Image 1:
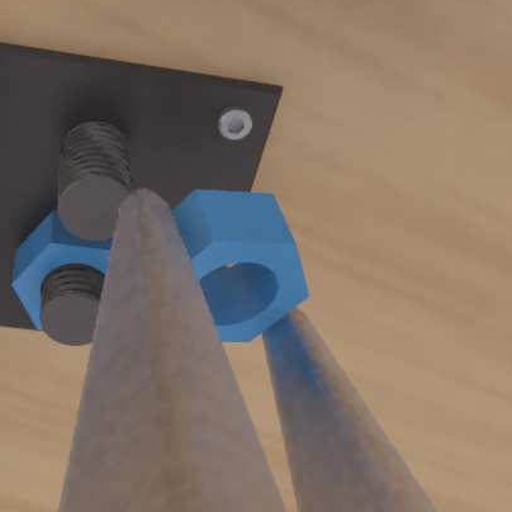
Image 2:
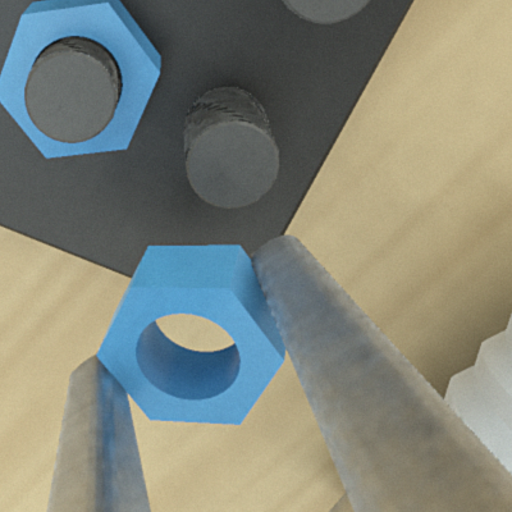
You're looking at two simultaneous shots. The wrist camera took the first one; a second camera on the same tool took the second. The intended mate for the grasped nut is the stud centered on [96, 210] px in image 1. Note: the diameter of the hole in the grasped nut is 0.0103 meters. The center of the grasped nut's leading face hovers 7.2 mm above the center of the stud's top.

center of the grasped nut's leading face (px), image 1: (214, 242)
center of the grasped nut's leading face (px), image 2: (200, 311)
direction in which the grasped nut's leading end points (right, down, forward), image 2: [0.27, -0.52, 0.81]
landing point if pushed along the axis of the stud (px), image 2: (198, 281)
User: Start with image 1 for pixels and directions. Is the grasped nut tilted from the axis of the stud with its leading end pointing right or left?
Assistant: left
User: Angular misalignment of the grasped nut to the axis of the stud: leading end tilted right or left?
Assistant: left
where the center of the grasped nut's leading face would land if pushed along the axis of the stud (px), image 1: (206, 208)
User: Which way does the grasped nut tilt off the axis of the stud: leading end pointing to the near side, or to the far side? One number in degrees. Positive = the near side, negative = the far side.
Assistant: +9.6
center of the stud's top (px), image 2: (232, 166)
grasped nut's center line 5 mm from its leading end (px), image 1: (225, 272)
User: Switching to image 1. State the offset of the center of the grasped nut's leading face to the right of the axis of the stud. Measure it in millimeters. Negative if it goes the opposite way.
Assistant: +14
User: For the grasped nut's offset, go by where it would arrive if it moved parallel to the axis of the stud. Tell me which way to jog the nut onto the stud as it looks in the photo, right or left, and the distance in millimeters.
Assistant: Left, 14 millimeters
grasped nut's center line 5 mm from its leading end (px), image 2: (192, 338)
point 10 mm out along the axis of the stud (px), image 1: (96, 258)
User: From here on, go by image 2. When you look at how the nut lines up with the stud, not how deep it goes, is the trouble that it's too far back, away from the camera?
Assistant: Yes
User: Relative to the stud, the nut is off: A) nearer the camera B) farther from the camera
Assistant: B
